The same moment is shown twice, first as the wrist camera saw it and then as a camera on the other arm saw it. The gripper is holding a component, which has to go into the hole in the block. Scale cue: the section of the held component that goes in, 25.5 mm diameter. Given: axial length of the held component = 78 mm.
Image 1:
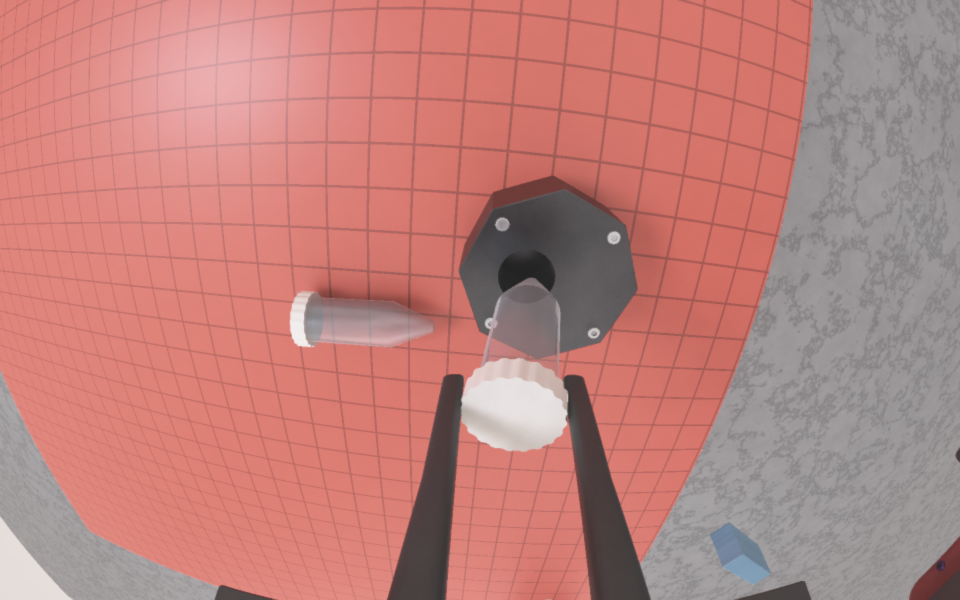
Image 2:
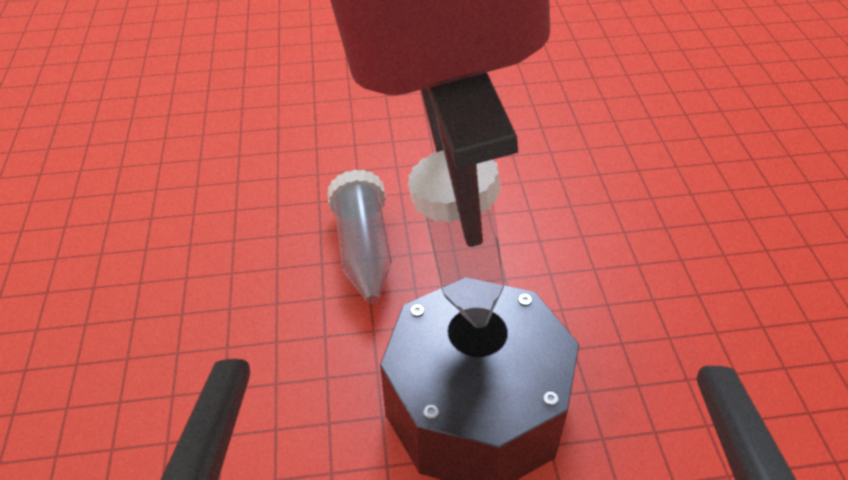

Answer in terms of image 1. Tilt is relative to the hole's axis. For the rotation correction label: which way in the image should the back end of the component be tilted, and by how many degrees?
Right, 9°
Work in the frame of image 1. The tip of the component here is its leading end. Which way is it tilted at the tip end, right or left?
right
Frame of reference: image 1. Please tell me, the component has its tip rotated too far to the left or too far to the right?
Too far to the right.
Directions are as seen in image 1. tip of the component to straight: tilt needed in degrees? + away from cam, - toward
+6°
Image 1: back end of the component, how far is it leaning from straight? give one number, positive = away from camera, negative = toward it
+6°
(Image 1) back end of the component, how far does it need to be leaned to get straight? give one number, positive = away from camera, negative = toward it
-6°
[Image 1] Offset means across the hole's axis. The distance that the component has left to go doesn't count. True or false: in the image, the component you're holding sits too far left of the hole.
False
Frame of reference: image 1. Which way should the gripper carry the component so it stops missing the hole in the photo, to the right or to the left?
It should carry it to the left.
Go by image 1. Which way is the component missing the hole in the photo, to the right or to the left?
It's missing it to the right.
